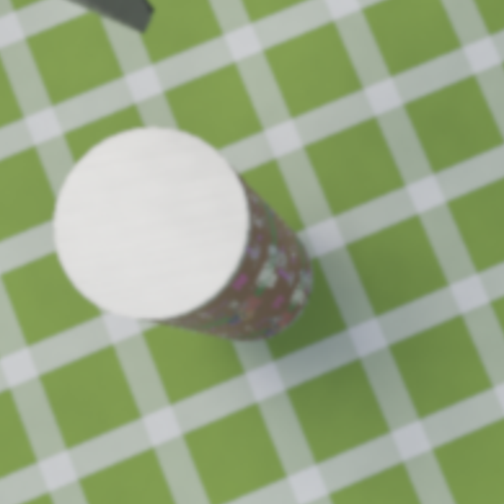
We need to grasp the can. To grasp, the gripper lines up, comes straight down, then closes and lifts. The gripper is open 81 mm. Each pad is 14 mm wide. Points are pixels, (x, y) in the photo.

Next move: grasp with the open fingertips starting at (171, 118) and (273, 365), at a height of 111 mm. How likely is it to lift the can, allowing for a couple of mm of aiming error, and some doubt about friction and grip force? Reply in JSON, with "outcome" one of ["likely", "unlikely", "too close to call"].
{"outcome": "too close to call"}
